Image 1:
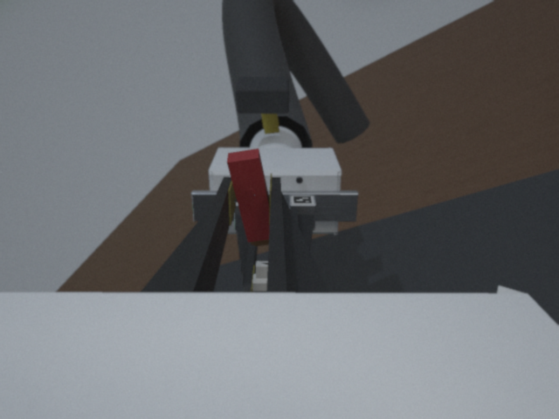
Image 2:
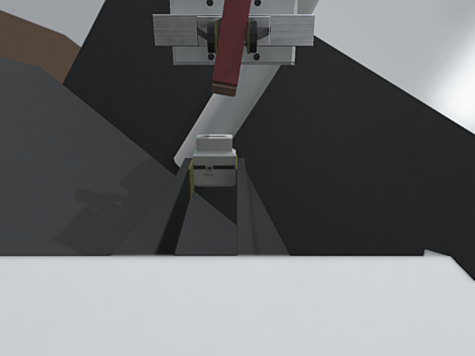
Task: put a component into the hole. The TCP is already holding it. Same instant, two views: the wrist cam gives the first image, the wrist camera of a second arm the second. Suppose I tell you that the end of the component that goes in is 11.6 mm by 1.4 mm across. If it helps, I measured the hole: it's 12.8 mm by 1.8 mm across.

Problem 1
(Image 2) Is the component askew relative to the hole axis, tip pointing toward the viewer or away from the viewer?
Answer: toward

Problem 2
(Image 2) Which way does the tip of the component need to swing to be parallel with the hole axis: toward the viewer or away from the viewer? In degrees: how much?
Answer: 16° away

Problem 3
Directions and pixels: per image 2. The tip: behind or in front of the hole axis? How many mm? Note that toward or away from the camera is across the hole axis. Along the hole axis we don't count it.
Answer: 13.1 mm behind

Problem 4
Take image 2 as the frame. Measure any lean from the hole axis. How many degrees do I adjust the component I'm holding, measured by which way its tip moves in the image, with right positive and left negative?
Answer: 10°

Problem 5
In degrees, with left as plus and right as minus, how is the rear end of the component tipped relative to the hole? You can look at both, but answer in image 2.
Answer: -10°

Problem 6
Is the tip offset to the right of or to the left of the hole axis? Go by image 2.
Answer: right

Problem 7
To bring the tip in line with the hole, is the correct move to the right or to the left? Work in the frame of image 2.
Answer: left
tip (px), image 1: (264, 244)
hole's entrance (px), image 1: (273, 263)
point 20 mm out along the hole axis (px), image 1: (273, 224)
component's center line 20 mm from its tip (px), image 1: (255, 207)
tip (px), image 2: (223, 95)
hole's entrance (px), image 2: (214, 136)
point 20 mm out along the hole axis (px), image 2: (213, 91)
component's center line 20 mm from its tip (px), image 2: (229, 52)
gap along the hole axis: 16.1 mm
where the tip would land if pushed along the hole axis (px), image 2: (223, 128)
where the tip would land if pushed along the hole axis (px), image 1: (264, 277)
